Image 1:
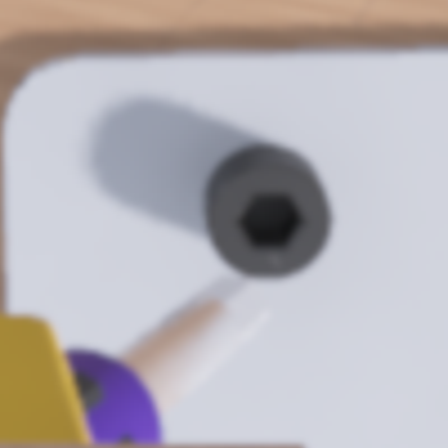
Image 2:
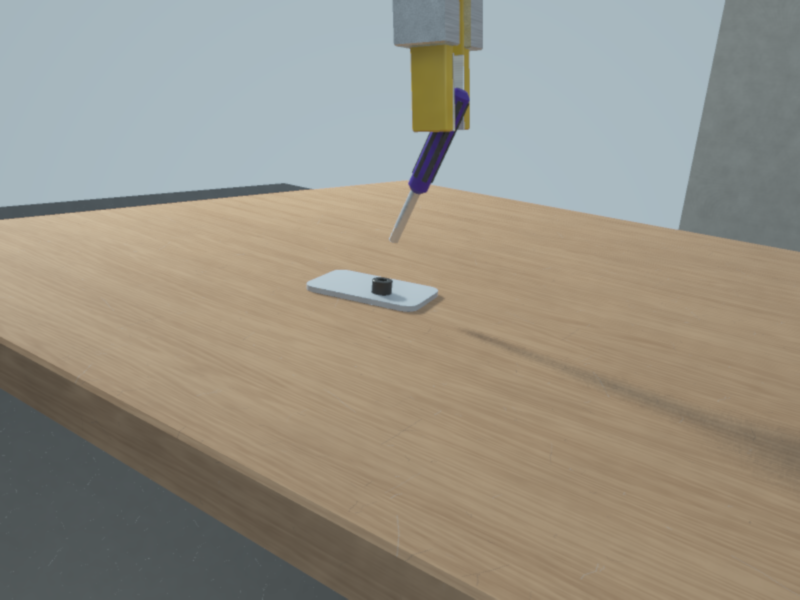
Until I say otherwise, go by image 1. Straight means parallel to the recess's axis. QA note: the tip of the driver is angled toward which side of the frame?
Right

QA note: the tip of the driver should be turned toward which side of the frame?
Left

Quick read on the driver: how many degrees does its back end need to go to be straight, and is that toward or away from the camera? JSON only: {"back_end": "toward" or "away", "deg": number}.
{"back_end": "away", "deg": 8.3}

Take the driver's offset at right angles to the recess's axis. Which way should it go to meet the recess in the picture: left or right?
Right
